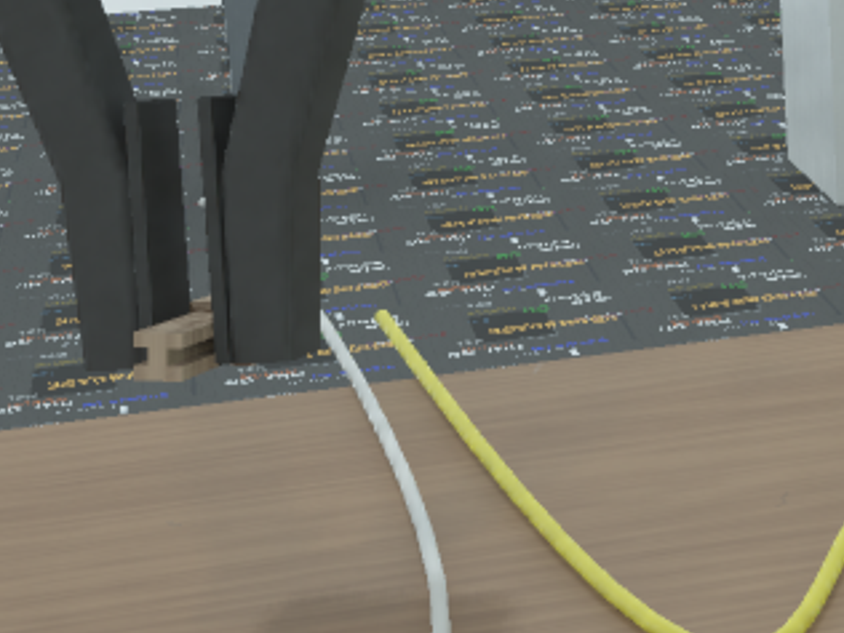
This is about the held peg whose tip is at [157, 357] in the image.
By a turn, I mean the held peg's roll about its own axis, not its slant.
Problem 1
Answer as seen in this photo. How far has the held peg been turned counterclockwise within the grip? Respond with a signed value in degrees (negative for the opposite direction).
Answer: -5

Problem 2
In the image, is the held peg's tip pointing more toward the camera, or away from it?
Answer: toward

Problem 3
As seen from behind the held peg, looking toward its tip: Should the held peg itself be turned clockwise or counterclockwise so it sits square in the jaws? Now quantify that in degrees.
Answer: clockwise, 5°
